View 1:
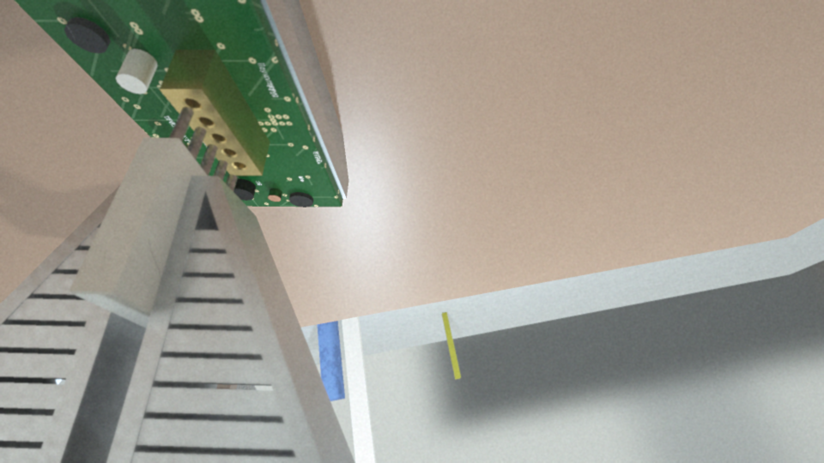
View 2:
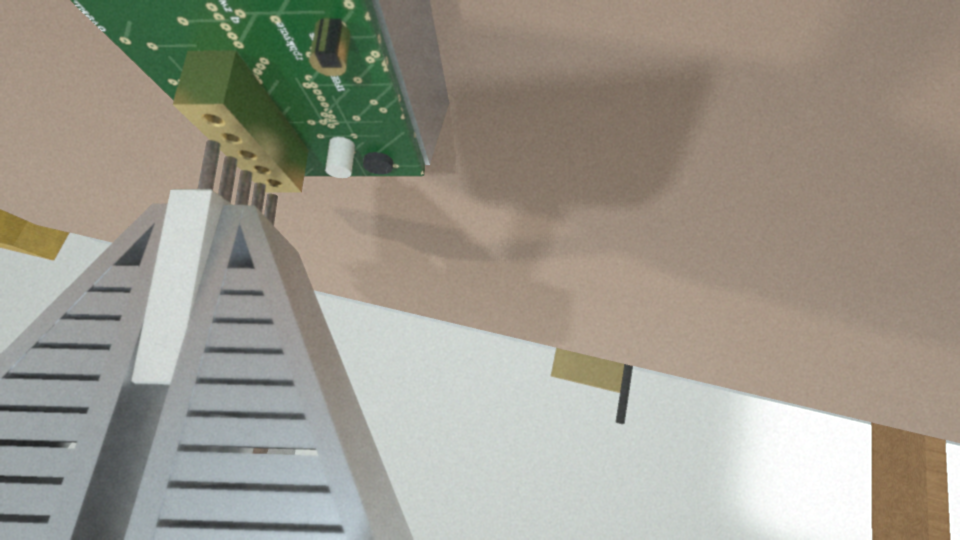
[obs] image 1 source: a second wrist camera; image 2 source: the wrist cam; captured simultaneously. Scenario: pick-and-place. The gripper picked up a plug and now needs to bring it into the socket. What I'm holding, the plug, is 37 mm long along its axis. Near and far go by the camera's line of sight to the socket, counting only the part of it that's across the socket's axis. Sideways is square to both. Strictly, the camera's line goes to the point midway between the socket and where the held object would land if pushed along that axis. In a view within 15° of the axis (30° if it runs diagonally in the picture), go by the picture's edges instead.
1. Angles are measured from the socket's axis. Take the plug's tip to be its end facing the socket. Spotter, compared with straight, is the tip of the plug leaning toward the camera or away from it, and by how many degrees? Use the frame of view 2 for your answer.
Toward the camera, 3.0°
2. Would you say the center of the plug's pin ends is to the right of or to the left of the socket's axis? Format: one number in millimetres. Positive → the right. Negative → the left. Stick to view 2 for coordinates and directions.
0.5
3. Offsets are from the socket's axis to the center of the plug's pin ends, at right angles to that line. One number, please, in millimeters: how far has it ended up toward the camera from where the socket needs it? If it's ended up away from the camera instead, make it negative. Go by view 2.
-0.7 mm
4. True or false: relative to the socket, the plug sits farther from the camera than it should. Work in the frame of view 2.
True
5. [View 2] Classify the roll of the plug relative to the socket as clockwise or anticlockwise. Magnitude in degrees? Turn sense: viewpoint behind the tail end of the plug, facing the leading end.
clockwise, 1.8°
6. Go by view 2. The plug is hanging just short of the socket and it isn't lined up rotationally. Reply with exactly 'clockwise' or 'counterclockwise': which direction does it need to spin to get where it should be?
counterclockwise
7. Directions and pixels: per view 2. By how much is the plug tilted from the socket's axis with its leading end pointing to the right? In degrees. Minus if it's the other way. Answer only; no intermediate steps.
-2.1
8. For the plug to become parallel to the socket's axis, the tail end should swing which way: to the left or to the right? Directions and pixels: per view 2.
left
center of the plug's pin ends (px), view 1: [212, 147]
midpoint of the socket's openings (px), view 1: [218, 138]
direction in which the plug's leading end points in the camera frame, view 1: [0.04, -0.87, 0.49]
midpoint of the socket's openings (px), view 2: [247, 155]
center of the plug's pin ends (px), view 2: [246, 172]
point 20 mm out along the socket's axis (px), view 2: [224, 260]
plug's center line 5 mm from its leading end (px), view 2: [242, 198]
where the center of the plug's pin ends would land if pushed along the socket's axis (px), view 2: [249, 158]
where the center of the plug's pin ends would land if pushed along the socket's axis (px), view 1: [216, 135]
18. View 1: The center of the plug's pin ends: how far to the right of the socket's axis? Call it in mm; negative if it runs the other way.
-0.5
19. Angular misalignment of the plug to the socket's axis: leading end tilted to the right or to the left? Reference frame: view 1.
right
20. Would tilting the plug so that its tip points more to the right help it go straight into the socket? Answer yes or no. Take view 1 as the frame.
no
